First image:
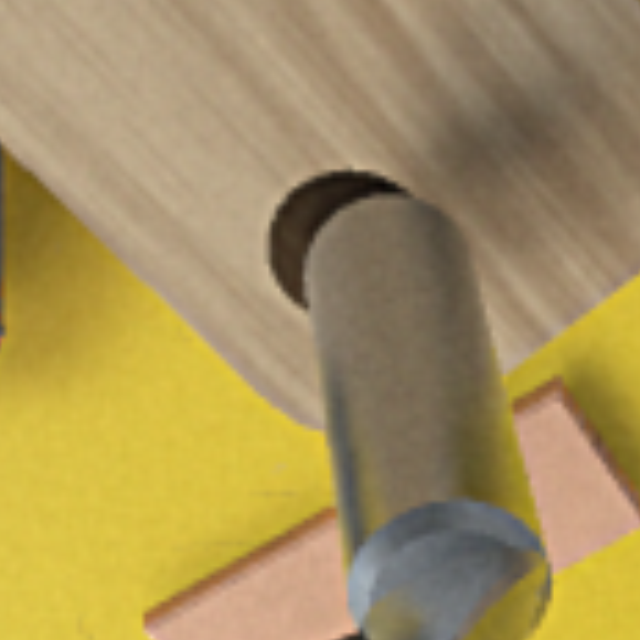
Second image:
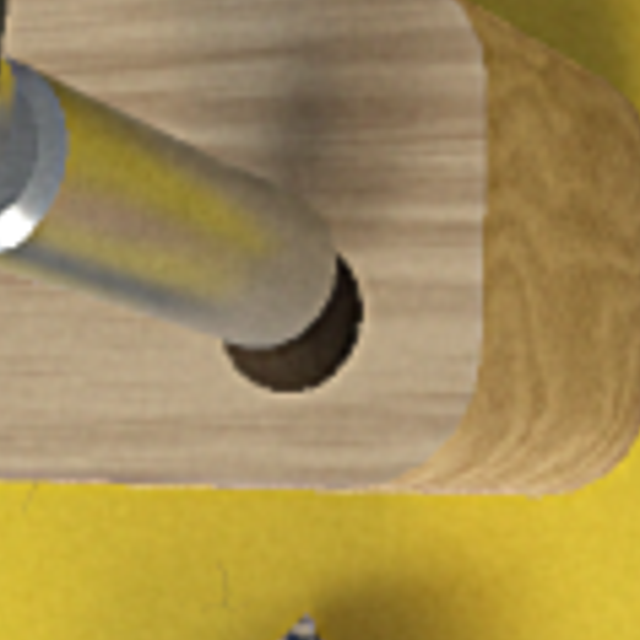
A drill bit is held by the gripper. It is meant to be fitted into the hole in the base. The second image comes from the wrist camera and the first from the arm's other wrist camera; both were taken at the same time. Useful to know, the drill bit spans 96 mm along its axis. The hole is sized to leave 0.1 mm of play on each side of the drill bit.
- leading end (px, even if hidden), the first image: [387, 267]
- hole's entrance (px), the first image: [350, 248]
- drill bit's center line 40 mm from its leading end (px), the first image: [446, 571]
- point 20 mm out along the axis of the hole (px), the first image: [353, 383]
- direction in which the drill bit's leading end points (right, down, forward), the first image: [-0.12, -0.64, 0.76]
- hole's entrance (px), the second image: [289, 314]
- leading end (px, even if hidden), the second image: [267, 270]
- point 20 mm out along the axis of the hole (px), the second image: [166, 289]
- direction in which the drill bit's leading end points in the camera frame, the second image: [0.41, 0.13, 0.90]
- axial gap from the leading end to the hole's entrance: 6 mm
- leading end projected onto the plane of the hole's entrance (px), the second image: [299, 277]
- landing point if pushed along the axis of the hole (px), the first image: [386, 232]
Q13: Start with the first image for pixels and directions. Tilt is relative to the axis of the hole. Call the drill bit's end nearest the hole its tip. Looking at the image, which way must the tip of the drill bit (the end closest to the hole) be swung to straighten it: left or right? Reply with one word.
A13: right
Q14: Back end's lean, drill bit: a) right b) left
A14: a
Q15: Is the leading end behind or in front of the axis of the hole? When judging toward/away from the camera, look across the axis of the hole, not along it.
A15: in front
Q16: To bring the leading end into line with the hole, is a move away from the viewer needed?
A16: yes
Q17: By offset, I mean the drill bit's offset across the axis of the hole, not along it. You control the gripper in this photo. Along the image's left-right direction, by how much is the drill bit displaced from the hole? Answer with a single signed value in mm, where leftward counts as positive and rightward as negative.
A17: -3 mm
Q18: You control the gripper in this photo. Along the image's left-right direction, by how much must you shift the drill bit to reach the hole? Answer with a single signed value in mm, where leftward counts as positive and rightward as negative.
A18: +3 mm
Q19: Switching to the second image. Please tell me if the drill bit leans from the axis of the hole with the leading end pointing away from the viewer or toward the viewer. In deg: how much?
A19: away, 1 degree
